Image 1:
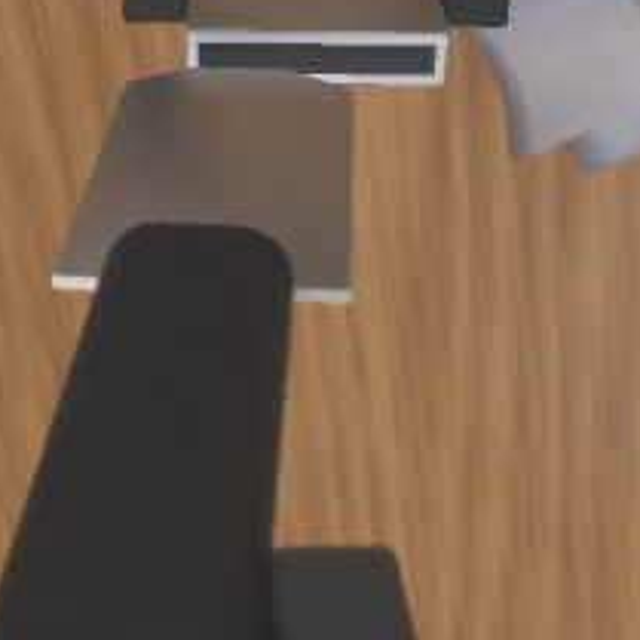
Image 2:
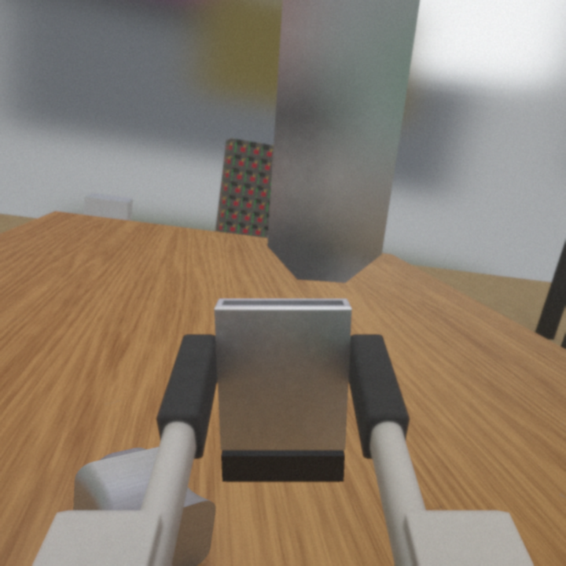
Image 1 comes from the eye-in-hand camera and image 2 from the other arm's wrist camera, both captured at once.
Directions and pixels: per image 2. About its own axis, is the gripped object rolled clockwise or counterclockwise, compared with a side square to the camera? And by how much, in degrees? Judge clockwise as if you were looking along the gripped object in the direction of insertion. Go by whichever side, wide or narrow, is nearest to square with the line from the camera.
6.5° counterclockwise
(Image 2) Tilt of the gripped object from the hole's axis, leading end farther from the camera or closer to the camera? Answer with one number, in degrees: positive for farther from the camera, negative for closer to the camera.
2.9
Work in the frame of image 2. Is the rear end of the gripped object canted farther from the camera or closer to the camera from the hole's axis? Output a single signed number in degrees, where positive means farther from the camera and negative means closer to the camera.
-2.9
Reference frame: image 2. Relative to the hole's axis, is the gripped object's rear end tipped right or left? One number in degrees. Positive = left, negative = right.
-4.3
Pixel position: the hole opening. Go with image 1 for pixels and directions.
(316, 59)
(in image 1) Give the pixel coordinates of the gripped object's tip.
(243, 70)
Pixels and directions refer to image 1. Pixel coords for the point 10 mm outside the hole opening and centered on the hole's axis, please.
(320, 87)
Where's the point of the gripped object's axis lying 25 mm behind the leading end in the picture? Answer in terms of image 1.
(229, 138)
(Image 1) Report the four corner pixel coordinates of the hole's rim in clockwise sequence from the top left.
(198, 42), (437, 45), (434, 75), (197, 72)
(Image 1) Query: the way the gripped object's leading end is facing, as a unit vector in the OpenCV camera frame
[0.13, -0.46, 0.88]
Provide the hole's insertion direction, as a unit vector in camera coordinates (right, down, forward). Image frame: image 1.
[0.06, -0.51, 0.86]
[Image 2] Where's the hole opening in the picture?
(282, 302)
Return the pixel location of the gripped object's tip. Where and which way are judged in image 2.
(321, 280)
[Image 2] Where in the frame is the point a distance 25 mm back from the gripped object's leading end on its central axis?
(332, 177)
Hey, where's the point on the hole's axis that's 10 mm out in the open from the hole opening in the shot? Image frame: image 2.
(282, 264)
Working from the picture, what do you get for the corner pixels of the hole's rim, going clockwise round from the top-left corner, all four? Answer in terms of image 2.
(223, 300), (342, 300), (344, 305), (221, 305)
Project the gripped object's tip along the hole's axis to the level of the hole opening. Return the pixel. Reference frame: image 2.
(320, 303)
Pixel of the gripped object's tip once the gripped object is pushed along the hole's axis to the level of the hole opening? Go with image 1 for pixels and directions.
(243, 54)
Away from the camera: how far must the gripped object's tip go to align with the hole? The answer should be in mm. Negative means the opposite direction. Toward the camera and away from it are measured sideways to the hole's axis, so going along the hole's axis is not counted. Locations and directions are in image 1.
1.6
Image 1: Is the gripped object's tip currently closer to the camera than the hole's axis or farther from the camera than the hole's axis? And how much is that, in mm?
1.6 mm closer
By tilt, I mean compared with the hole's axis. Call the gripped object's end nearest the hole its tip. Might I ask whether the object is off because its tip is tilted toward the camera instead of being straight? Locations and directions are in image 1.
No
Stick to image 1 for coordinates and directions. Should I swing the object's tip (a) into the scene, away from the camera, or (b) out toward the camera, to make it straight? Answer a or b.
b
